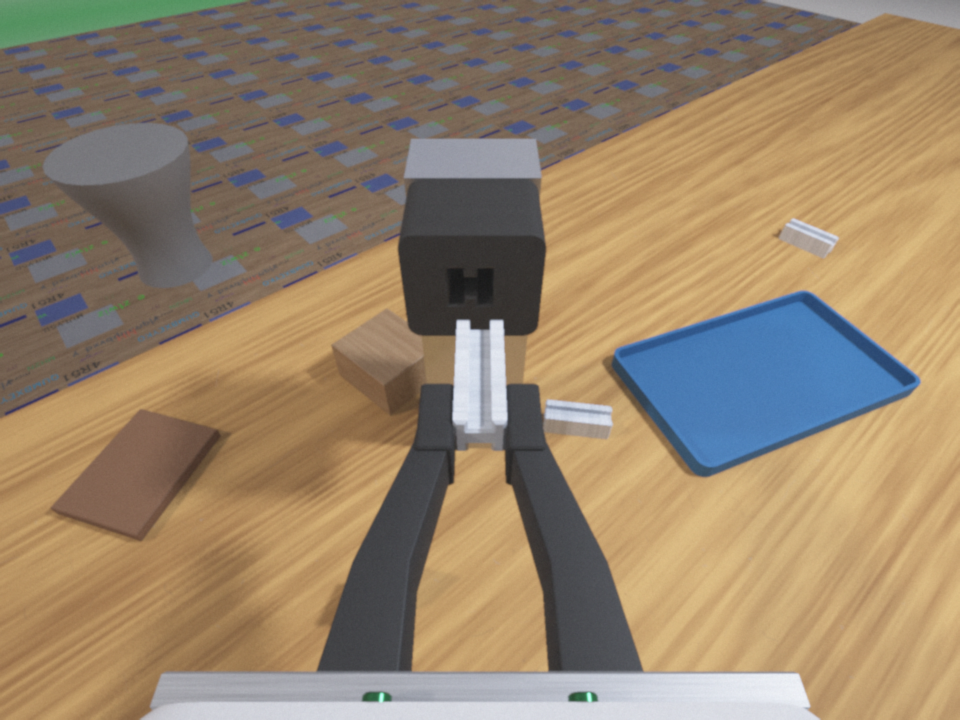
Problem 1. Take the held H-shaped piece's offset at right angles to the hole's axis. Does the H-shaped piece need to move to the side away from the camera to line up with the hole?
No
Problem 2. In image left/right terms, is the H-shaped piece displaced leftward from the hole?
No
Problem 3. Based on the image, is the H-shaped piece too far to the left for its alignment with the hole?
No
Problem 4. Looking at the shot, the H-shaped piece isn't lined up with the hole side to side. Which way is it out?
Right
